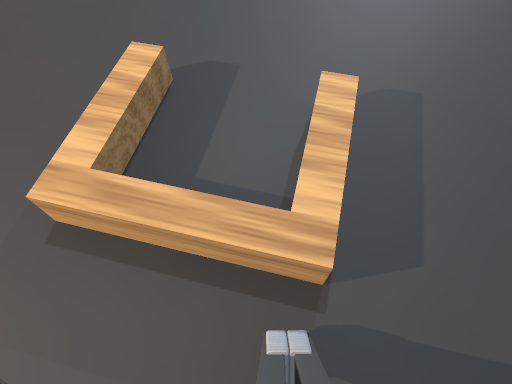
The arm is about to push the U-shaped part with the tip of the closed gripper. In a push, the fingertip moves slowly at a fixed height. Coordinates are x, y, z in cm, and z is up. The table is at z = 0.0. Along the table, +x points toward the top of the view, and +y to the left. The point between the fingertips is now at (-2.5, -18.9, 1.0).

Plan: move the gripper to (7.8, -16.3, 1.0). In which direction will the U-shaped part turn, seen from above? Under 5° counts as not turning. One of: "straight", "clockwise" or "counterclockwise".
counterclockwise

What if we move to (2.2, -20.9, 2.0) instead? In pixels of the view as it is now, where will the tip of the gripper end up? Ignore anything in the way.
(321, 248)

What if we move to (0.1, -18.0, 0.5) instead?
(266, 295)

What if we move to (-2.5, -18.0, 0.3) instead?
(265, 348)

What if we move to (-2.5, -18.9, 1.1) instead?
(286, 347)
